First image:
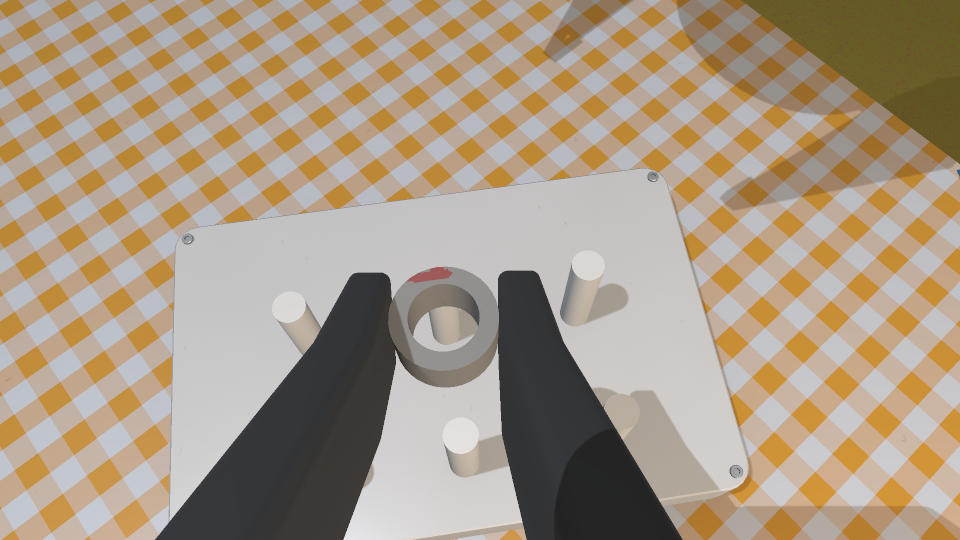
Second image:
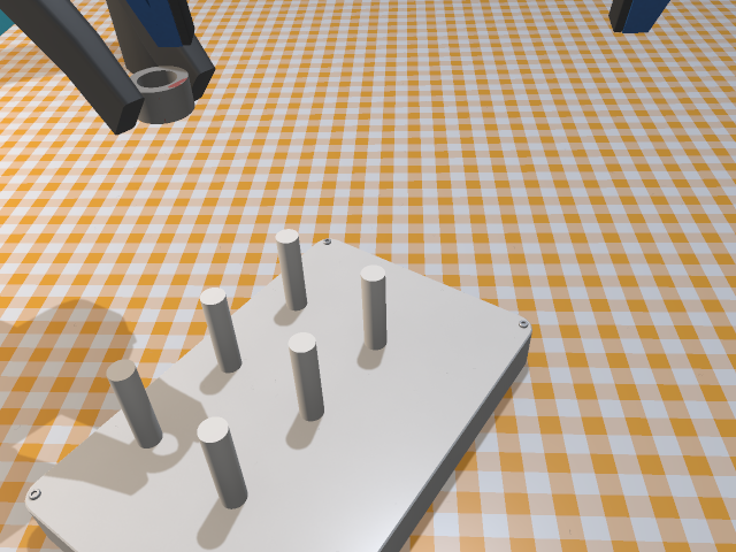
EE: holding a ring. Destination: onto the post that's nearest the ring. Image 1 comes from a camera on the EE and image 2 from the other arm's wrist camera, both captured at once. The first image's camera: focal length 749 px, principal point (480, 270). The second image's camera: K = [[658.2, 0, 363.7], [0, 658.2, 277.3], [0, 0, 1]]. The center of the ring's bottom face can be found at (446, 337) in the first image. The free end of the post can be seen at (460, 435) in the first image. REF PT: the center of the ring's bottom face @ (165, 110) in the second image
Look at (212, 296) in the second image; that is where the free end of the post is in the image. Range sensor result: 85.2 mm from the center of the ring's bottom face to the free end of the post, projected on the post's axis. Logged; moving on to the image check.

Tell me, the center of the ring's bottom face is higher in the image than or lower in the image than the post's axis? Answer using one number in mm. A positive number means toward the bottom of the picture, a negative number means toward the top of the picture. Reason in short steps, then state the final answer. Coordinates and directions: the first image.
Bottom at (446, 337), post at (460, 435)
Gap along the axis ≈ 85.2 mm
Pushed straight on, it lands at (461, 432)
Its miss has a component of 2.7 px toward the top of the picture
Scale that way ≈ 3.4 px/mm
Offset = 2.7 / 3.4 = 0.8 mm
Answer: -0.8
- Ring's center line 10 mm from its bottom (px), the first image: (443, 319)
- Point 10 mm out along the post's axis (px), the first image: (459, 428)
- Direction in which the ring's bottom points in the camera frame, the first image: [0.01, 0.41, 0.91]
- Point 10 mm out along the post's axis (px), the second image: (208, 278)
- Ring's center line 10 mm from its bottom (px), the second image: (157, 81)
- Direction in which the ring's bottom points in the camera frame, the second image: [0.04, 0.75, 0.66]
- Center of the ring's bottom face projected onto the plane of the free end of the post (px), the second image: (213, 296)
